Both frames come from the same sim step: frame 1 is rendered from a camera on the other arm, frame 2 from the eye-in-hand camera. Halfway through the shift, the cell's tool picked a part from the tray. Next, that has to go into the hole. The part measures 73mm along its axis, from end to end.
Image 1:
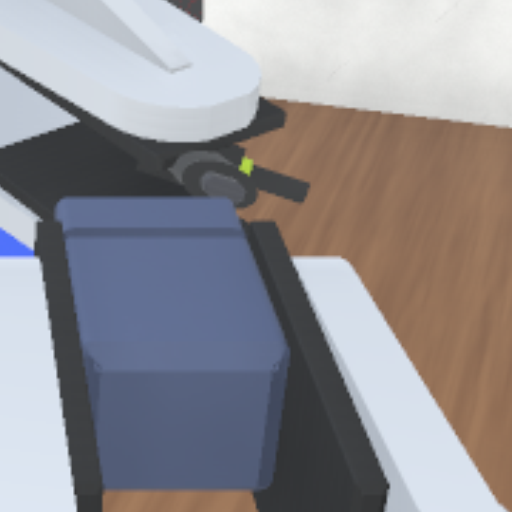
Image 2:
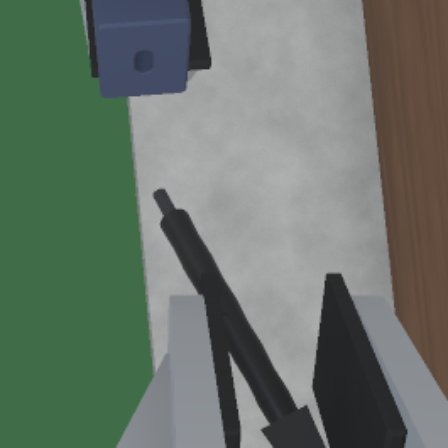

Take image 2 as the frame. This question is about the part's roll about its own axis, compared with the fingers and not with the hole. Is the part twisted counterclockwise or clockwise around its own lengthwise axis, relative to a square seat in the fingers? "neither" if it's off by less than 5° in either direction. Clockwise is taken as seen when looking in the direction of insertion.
counterclockwise
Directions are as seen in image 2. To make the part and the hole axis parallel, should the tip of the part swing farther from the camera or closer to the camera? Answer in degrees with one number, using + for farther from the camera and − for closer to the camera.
7
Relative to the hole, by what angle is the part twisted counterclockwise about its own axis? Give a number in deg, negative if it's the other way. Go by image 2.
17
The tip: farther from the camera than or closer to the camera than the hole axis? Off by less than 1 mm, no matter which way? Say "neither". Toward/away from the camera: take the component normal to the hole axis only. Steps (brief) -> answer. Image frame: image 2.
Image 2: tip at [160, 194], hole at [144, 62]
Image 1: tip at [225, 190], hole at [139, 263]
Let g be the gap along the axis, d the offset away from image 2's camera, and s the offset to the right in image 2
s ≈ -0.1 mm
In image 2 it looks 18.3 mm out along the axis: 0.73 g + 0.68 d = 18.3
In image 1 it looks 9.3 mm across the axis (right is positive): 0.93 d - 0.36 s = 9.3
Solving: g = 15.8 mm, d = 10.0 mm
Final answer: farther
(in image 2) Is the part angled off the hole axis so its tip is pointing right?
no
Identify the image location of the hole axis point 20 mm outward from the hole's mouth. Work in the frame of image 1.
[115, 162]
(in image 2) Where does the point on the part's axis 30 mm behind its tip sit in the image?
[260, 375]
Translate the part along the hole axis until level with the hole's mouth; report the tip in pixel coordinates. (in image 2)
[149, 108]
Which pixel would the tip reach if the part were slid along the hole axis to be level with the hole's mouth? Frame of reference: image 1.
[256, 272]
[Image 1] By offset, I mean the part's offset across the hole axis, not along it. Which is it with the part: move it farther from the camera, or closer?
Move it closer to the camera, 4.2 mm.
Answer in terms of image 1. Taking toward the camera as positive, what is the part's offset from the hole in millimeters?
-4.2 mm
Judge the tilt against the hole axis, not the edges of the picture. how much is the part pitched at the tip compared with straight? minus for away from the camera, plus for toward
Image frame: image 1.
+21°
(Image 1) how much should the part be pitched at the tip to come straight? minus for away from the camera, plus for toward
-21°
